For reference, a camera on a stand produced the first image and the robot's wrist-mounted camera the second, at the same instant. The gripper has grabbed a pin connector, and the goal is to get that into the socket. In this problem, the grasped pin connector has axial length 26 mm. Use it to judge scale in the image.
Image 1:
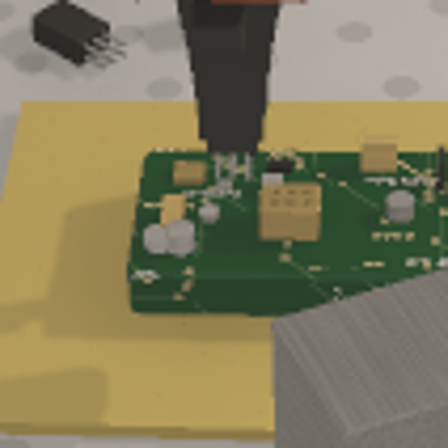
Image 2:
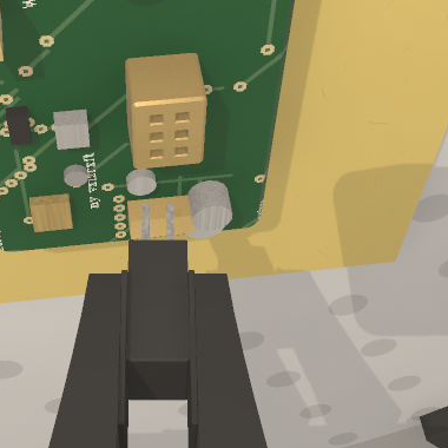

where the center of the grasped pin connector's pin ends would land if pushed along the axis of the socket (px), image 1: [233, 190]
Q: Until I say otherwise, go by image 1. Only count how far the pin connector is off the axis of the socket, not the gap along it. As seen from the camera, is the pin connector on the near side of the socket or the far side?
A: far
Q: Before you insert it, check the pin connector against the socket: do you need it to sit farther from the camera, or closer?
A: Closer
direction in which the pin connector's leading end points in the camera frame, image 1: [0.07, 0.81, 0.58]
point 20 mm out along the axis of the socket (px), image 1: [288, 127]
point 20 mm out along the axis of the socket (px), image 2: [190, 255]
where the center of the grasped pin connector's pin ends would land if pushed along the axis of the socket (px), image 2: [154, 195]
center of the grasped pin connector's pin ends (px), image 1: [233, 174]
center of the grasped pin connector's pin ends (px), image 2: [157, 220]
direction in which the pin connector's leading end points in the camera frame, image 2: [0.00, -0.83, 0.56]
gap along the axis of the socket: 4.6 mm
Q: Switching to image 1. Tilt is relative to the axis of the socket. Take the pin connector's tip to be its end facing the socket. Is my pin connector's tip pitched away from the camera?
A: No.
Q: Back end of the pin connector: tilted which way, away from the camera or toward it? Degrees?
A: Away from the camera, 7°
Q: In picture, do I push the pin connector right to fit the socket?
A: Yes
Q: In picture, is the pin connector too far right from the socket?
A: No
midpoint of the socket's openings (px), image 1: [290, 196]
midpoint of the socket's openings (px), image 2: [169, 136]
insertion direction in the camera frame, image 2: [-0.12, -0.84, 0.54]
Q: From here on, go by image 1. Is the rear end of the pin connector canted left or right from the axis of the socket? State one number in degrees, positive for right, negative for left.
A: 2
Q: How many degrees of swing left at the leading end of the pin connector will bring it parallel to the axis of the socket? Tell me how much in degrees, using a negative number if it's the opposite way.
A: -2
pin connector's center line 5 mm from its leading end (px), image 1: [233, 156]
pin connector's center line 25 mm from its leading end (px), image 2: [157, 371]
